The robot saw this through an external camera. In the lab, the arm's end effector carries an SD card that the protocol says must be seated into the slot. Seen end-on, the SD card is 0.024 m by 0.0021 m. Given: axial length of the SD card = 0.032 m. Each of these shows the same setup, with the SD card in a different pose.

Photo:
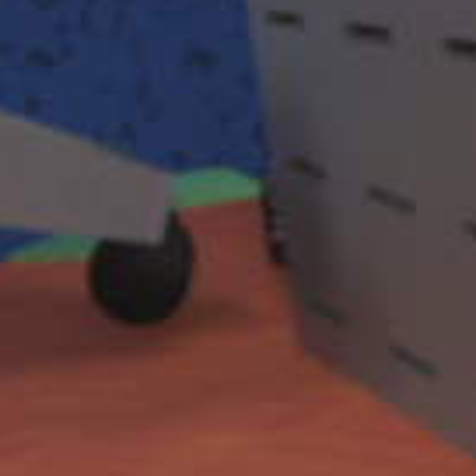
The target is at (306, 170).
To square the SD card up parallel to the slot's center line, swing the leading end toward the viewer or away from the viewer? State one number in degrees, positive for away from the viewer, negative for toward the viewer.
0
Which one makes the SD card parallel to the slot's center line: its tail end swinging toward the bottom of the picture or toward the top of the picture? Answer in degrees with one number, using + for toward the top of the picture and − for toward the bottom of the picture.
0
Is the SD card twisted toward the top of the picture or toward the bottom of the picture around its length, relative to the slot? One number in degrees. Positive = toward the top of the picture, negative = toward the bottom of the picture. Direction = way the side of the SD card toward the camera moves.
0
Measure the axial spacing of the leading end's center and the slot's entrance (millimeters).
11.0 mm

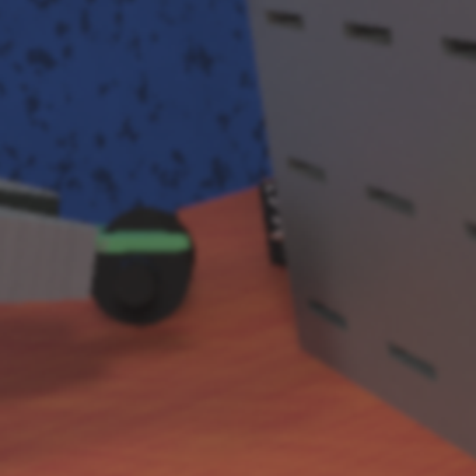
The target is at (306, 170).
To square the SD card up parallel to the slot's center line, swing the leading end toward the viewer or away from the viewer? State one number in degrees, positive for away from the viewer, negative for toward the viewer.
-1
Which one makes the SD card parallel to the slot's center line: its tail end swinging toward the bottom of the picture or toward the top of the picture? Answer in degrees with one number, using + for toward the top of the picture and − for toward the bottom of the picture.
-8
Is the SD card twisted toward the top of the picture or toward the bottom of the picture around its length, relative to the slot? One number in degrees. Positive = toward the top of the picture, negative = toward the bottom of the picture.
6
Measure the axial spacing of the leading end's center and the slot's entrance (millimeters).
24.2 mm

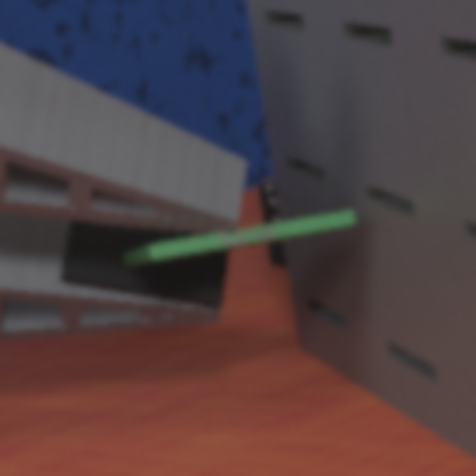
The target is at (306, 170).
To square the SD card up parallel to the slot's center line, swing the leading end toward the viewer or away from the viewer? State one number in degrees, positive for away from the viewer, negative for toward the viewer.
0
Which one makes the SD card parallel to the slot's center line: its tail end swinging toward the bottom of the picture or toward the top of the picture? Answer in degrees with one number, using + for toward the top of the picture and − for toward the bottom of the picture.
0
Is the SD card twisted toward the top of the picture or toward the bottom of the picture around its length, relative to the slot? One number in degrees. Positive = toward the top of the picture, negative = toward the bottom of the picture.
11
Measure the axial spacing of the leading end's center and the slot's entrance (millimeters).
2.8 mm

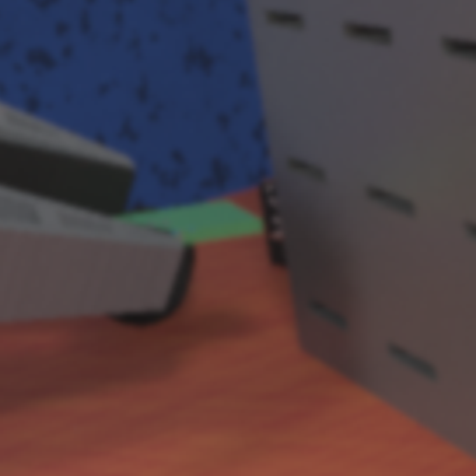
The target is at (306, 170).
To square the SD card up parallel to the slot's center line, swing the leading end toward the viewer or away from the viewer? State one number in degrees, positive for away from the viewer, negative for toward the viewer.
0
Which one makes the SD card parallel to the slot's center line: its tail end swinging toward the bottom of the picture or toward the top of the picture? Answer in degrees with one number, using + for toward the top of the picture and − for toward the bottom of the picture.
-1
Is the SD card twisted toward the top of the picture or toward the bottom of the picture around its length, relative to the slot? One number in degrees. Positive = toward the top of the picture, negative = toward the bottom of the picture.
-1
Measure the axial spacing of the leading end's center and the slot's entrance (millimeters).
11.5 mm
